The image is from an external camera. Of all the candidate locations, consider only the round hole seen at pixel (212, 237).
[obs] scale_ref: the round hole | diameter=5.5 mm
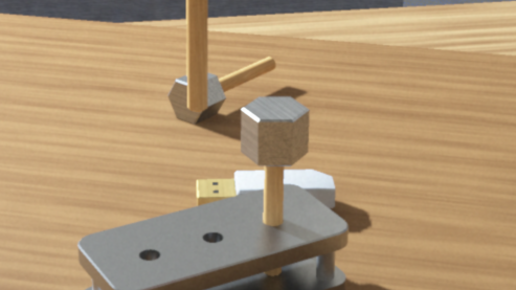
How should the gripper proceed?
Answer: Move the gripped round peg 3.6 mm right and 6.4 mm to the near side. Then push it straight in.

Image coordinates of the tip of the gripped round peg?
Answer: [197, 108]

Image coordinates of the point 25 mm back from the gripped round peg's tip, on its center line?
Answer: [197, 15]

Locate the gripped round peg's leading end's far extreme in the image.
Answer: [197, 105]

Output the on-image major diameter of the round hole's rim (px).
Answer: 21 px

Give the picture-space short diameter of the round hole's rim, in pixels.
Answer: 11 px

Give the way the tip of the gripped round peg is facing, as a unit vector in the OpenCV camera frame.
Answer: [0.00, 0.90, 0.44]

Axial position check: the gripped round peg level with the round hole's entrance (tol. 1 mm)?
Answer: No

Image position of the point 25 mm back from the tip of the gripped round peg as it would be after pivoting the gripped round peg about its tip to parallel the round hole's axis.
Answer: [196, 15]

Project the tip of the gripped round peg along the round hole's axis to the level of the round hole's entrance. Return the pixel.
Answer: [199, 225]
